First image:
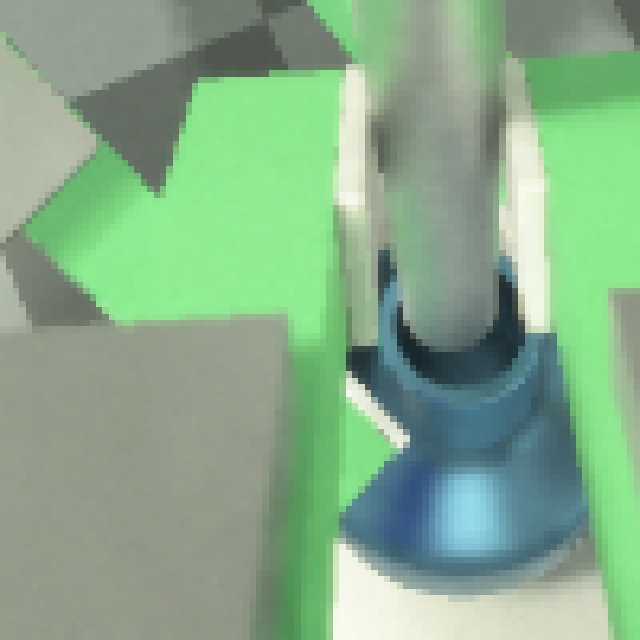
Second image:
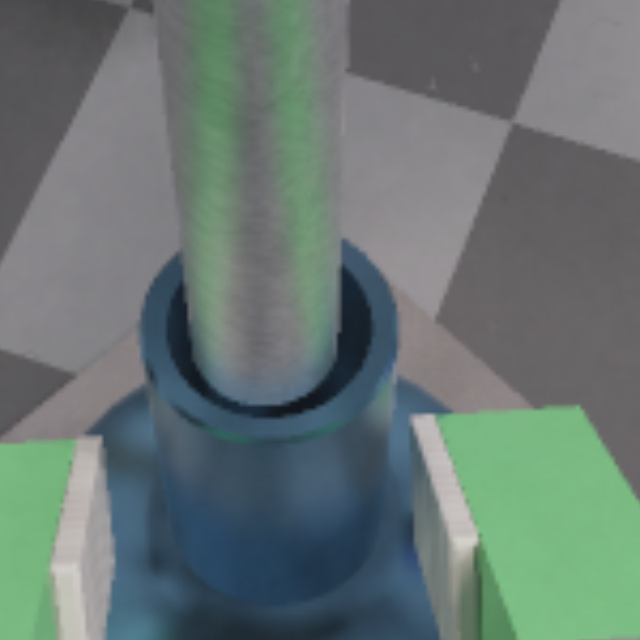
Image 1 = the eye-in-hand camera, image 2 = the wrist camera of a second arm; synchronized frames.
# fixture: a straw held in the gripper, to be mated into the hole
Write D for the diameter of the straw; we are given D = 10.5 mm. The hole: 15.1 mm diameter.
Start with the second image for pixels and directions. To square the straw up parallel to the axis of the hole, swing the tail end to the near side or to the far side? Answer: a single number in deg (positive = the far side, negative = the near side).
1
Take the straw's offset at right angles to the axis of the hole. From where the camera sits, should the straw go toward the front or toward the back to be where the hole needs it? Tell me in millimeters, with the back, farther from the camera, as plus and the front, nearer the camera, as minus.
+2.0 mm
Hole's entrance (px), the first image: (460, 323)
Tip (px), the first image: (449, 305)
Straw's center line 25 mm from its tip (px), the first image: (445, 246)
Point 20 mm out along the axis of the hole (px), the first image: (459, 279)
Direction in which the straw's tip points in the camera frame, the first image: [0.00, 0.30, 0.96]
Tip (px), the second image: (264, 340)
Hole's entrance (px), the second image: (269, 326)
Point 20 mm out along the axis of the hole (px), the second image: (263, 165)
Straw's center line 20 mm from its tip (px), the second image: (258, 181)
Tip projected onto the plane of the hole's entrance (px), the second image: (265, 350)
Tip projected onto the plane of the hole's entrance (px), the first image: (449, 308)
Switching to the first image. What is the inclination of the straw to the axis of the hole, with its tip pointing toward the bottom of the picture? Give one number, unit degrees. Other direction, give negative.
0
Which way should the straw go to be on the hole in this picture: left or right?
right
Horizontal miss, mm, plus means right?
-1.2 mm
